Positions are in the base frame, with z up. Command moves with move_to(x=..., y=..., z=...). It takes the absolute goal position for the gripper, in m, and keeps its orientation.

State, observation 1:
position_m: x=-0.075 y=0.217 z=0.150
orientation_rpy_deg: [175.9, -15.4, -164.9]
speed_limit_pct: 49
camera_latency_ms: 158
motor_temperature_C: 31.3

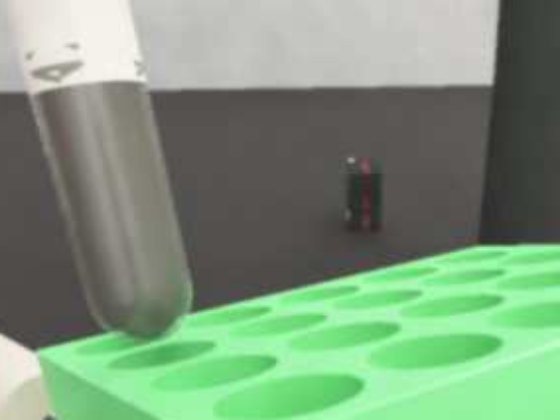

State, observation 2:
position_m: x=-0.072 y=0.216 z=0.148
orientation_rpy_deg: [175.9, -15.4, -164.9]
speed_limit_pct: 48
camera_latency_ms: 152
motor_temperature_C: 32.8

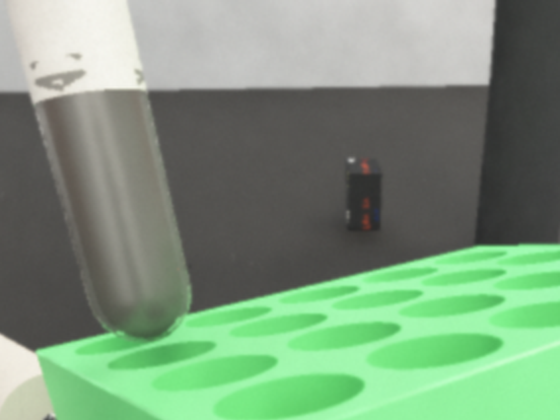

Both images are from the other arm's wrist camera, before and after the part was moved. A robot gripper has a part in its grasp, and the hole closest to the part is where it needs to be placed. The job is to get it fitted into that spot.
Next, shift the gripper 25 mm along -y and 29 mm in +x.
move_to(x=-0.043, y=0.191, z=0.148)
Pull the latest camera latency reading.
152 ms
